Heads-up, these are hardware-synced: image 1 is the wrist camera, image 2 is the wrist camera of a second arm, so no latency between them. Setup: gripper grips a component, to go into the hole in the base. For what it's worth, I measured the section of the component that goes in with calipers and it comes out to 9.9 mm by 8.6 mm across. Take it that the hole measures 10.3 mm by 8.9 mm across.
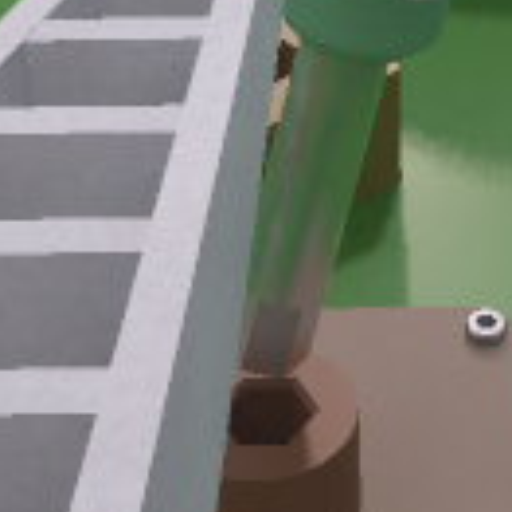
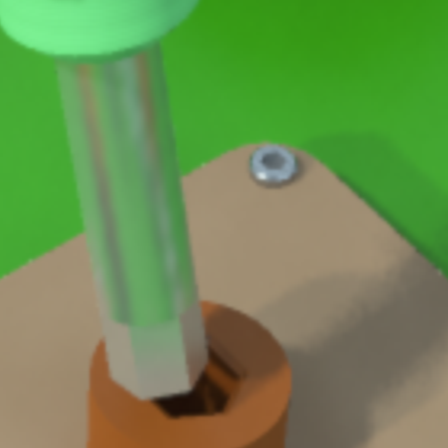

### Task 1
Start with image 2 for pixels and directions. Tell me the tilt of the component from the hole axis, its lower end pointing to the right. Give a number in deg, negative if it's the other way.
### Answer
10
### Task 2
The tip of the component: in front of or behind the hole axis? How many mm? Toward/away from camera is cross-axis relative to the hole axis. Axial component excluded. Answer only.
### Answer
3 mm in front
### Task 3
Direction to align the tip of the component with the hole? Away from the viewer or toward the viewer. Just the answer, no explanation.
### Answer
Away
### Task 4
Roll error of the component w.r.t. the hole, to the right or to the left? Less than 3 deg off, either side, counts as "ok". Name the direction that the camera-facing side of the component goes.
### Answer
ok
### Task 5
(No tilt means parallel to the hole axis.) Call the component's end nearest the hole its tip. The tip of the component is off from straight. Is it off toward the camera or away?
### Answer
toward
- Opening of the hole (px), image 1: (266, 410)
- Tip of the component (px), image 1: (264, 352)
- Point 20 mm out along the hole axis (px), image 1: (258, 255)
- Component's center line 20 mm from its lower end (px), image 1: (304, 202)
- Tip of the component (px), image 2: (160, 373)
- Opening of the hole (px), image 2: (190, 376)
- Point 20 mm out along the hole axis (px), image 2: (199, 244)
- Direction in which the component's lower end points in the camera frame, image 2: [0.13, 0.75, 0.65]
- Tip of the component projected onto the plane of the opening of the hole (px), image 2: (159, 399)
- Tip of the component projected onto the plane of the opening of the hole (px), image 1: (265, 382)
